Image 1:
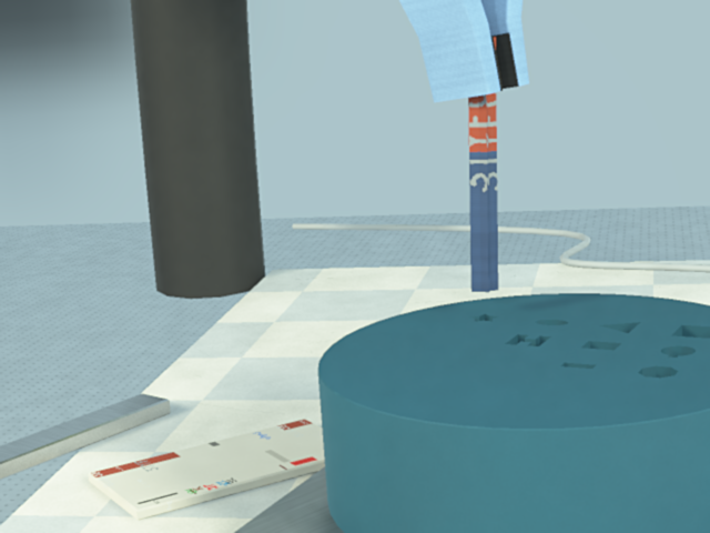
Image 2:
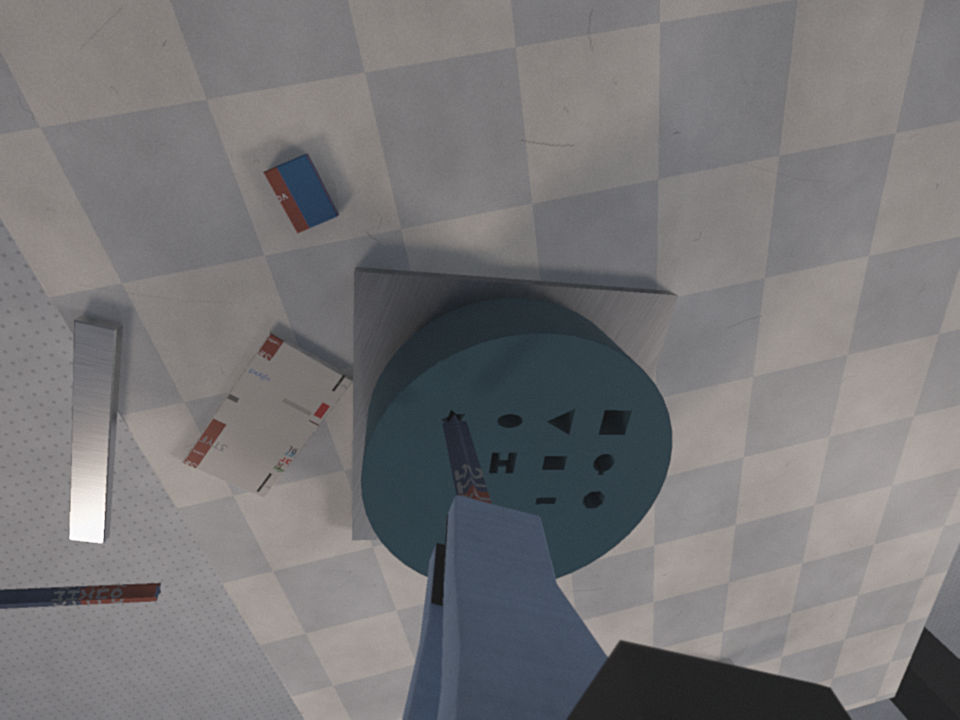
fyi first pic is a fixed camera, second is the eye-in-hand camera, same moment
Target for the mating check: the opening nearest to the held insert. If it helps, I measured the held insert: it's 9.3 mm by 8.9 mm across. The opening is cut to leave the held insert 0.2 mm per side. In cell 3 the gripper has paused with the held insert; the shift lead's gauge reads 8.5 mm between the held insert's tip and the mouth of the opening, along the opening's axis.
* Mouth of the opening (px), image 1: [484, 318]
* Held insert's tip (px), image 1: [483, 290]
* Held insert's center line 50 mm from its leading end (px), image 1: [481, 136]
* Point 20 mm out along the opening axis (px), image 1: [481, 257]
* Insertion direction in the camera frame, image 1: [0.07, 0.97, 0.22]
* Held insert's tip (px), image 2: [454, 425]
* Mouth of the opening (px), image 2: [453, 420]
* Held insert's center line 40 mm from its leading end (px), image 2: [469, 488]
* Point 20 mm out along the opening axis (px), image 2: [459, 450]
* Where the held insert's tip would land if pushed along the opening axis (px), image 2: [452, 414]
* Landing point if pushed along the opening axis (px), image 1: [484, 315]
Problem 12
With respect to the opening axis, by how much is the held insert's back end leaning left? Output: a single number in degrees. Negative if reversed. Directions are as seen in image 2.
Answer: -1
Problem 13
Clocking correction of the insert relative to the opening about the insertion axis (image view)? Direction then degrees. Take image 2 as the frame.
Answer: CCW 12 deg
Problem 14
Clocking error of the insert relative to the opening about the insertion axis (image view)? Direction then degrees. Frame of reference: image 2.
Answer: CW 12 deg
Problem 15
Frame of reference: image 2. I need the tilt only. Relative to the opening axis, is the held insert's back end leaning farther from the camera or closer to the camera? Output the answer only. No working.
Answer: Closer
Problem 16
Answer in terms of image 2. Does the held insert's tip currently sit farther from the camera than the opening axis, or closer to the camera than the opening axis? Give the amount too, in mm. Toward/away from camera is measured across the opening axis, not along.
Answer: Closer, 2.9 mm
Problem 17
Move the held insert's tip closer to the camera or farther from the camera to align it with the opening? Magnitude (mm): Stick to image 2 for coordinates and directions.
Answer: Farther, 2.9 mm
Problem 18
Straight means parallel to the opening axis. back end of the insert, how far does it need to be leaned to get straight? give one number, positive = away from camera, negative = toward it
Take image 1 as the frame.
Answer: -5°
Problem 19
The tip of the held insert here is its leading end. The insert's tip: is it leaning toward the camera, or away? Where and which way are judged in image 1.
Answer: toward
